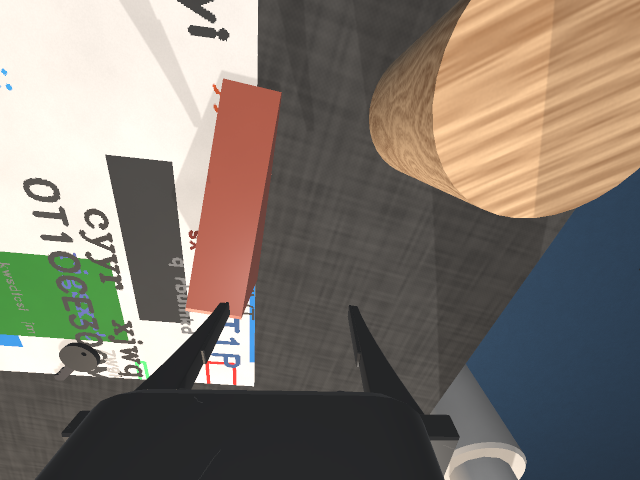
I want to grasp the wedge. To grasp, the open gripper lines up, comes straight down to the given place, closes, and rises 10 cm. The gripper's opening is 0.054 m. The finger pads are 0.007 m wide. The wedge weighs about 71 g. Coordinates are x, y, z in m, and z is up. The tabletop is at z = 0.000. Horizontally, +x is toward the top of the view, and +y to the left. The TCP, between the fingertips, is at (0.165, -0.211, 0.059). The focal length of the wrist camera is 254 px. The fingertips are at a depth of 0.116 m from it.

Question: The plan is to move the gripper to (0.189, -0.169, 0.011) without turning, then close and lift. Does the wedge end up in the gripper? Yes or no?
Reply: Yes
